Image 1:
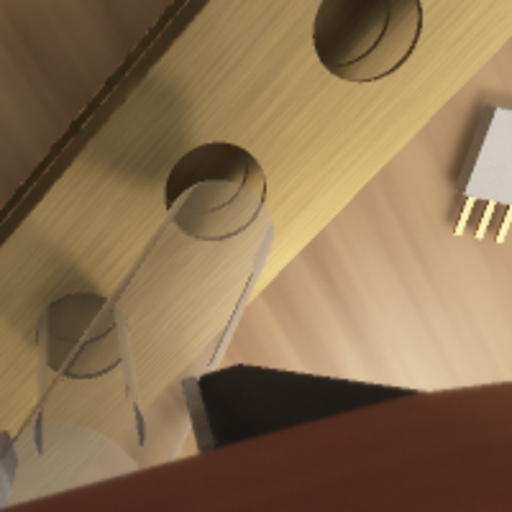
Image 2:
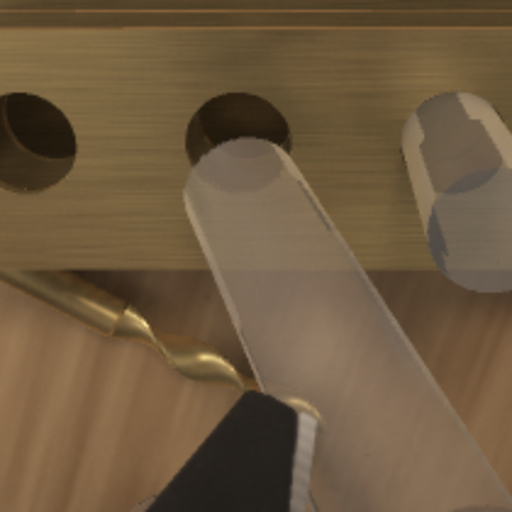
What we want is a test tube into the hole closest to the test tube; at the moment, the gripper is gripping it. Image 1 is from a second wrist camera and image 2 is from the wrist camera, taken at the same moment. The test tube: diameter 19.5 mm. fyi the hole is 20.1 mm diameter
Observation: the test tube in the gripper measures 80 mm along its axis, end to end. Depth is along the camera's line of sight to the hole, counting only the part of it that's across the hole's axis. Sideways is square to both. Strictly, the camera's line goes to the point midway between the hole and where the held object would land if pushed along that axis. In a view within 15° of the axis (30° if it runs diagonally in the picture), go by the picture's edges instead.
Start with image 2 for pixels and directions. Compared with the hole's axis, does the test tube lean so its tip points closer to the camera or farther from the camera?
closer
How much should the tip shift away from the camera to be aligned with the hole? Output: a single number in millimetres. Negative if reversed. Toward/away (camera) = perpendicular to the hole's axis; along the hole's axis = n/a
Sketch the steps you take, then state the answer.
Image 2: tip at (240, 187), hole at (238, 143)
Image 1: tip at (221, 229), hole at (215, 192)
Let g be the gap along the axis, d the offset away from image 2's camera, and s the offset to the right in image 2
s ≈ 2.2 mm
In image 2 it looks 6.9 mm out along the axis: 0.3 g + 0.95 d - 0.02 s = 6.9
In image 1 it looks 6.3 mm out along the axis: 0.3 g - 0.95 d + 0.07 s = 6.3
Solving: g = 21.8 mm, d = 0.4 mm
So: -0.4
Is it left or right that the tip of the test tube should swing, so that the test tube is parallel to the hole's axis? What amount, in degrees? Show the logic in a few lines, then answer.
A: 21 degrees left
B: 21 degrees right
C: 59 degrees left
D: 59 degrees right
Tip at (240, 187)
50 mm back along its center line: (343, 382)
If it were straight, that would be at (207, 328)
The difference has a component of 147.7 px right
At about 8.21 px/mm, that's 147.7 / 8.21 = 18.0 mm
Its back end leans asin(18.0 / 50) = 21° that way, so its tip points left
So: B
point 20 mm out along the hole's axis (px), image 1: (230, 221)
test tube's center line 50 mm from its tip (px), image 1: (143, 366)
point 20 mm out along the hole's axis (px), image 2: (229, 178)
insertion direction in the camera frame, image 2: [0.01, -0.28, 0.96]
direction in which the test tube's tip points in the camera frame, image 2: [-0.32, -0.44, 0.84]
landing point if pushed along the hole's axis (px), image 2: (249, 148)
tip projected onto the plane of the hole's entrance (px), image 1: (204, 197)
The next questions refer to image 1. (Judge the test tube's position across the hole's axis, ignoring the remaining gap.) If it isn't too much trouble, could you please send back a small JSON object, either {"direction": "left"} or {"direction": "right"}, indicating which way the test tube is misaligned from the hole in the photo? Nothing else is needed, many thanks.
{"direction": "left"}
